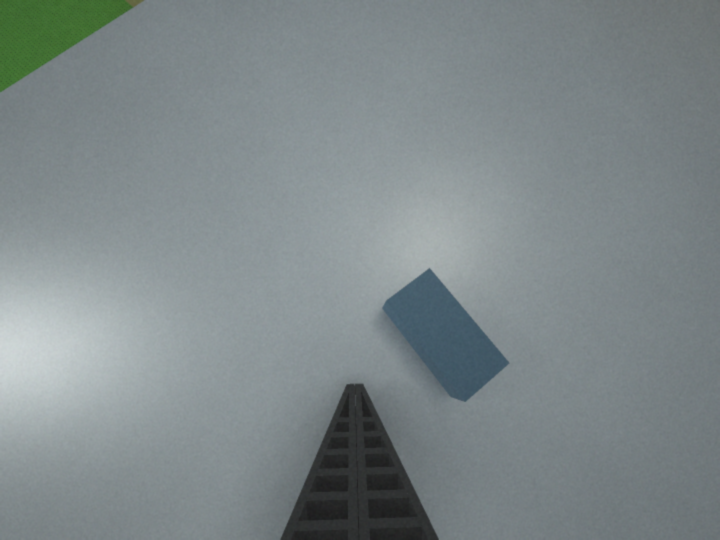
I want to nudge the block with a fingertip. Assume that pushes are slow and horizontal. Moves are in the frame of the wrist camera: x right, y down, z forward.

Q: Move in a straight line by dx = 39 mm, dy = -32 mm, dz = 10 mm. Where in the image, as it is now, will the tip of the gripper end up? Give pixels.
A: (433, 327)

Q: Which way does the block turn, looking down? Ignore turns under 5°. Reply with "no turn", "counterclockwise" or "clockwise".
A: clockwise

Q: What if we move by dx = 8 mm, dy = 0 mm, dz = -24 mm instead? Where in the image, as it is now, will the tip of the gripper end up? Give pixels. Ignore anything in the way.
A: (374, 425)

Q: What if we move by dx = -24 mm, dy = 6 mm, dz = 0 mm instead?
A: (303, 412)

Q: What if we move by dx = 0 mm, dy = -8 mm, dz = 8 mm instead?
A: (355, 378)

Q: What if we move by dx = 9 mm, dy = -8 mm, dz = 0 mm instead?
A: (374, 383)
